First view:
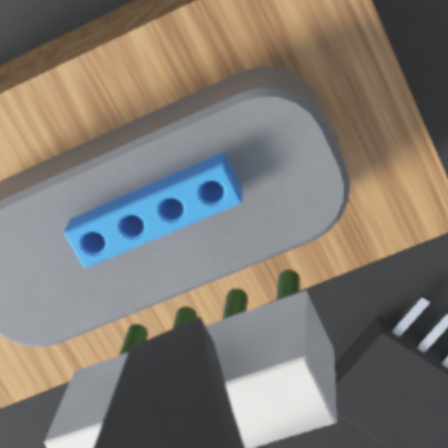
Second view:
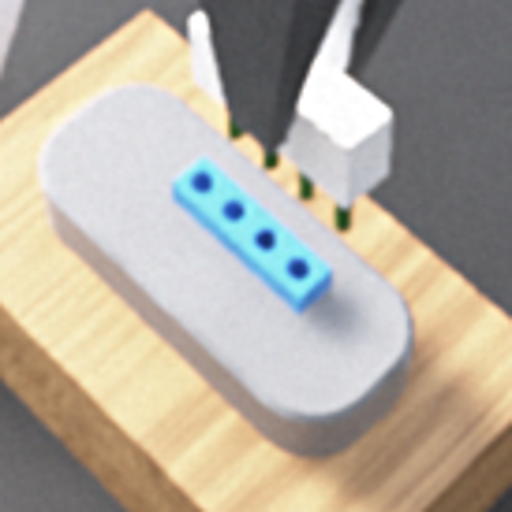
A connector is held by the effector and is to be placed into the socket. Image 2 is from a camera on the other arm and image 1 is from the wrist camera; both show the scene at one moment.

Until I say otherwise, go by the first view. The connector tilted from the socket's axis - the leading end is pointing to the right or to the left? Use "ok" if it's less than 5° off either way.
ok

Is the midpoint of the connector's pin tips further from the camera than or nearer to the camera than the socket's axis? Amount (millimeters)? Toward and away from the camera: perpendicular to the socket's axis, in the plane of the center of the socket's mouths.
3.7 mm nearer
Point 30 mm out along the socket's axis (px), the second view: (252, 135)
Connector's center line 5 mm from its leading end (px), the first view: (208, 324)
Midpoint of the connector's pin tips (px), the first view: (211, 306)
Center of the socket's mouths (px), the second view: (251, 224)
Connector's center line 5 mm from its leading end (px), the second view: (288, 160)
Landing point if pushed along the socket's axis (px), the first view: (219, 210)
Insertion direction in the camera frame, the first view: [0.07, -0.34, 0.94]
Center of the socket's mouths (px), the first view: (151, 218)
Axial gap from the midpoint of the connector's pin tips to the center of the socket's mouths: 34.7 mm
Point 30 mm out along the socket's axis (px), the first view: (132, 300)

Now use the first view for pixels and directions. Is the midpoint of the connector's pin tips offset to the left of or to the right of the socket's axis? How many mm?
11.6 mm right

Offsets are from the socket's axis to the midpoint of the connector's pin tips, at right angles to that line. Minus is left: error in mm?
11.6 mm
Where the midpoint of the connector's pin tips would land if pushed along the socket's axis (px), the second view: (284, 280)
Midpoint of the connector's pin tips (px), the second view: (288, 177)
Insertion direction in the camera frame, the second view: [0.01, 0.64, 0.77]
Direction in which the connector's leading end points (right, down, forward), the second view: [0.03, 0.68, 0.73]
